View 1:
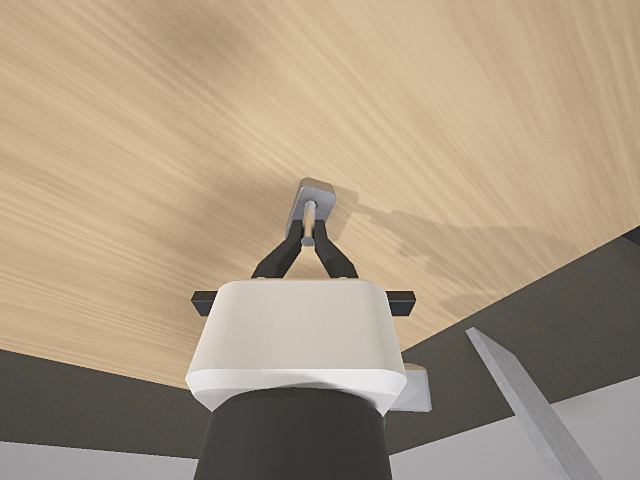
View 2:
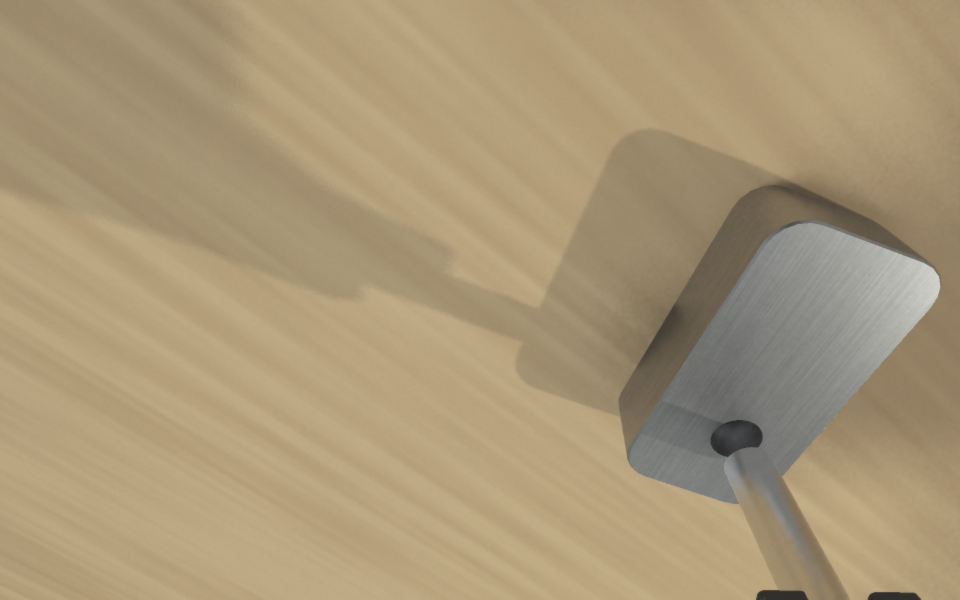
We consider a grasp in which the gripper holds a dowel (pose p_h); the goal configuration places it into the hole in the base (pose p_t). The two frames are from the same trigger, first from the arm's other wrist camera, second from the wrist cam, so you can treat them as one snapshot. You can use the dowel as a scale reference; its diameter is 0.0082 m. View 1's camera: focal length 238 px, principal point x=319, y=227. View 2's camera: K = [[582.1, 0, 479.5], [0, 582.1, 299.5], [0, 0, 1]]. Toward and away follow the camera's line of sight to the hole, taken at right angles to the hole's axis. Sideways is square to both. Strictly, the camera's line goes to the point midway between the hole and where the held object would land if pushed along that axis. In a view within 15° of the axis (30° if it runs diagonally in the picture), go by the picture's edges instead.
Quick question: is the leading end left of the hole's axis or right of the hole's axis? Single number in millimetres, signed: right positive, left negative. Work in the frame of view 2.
0.2
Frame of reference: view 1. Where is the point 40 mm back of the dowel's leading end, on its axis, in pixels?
x=307, y=237
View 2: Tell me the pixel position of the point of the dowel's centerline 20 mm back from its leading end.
x=798, y=565
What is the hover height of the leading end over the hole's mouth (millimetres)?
3.5 mm
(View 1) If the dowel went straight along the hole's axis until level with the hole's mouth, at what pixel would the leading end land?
x=310, y=202
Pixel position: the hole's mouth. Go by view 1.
x=312, y=205
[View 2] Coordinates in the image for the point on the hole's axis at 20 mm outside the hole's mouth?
x=773, y=532
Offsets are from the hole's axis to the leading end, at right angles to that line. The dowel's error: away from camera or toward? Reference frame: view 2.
Away from the camera.
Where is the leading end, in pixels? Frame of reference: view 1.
x=310, y=205
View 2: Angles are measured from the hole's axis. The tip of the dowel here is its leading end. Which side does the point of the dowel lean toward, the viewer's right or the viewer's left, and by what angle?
The viewer's left, 4°
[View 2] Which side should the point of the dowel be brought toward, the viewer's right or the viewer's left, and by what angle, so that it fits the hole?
The viewer's right, 4°
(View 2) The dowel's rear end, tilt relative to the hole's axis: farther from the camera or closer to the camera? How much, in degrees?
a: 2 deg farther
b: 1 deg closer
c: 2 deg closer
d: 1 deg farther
a
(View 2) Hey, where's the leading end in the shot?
x=747, y=464
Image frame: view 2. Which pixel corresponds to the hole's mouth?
x=736, y=439
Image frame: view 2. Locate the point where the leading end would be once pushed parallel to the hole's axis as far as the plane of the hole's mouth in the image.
x=741, y=450
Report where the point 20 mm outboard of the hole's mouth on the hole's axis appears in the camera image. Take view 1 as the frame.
x=313, y=220
